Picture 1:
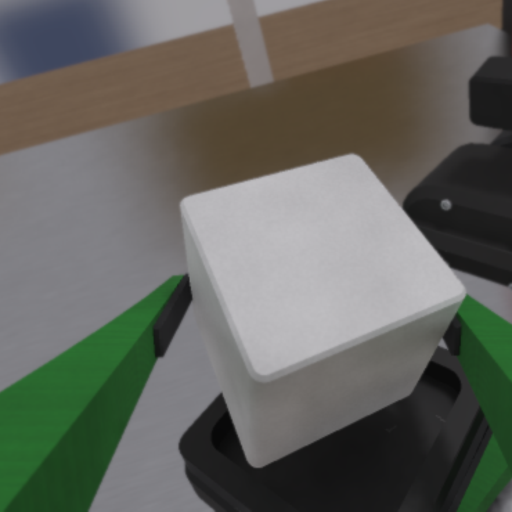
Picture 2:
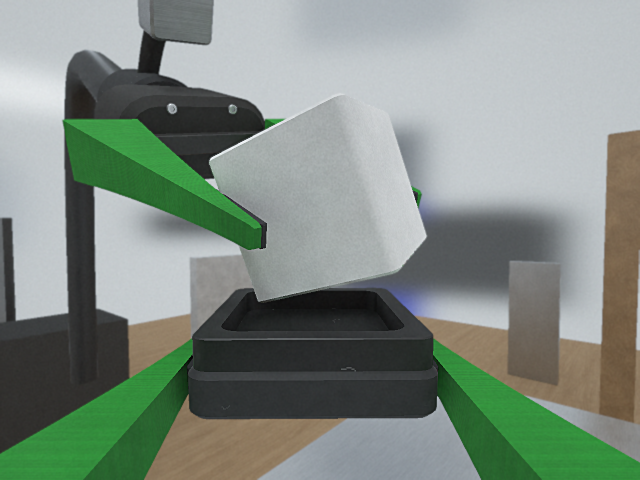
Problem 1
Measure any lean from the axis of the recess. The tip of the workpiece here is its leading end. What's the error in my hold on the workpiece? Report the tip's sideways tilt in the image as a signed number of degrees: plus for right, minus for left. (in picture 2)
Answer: 19°

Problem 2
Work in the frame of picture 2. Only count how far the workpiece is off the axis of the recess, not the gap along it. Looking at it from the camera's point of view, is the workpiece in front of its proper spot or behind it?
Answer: front

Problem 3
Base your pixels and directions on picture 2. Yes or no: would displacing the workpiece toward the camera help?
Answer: No

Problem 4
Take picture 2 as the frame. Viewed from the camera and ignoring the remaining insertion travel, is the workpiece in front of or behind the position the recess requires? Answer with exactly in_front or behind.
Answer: in_front

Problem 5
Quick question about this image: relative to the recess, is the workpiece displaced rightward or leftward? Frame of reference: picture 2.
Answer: It's displaced rightward.
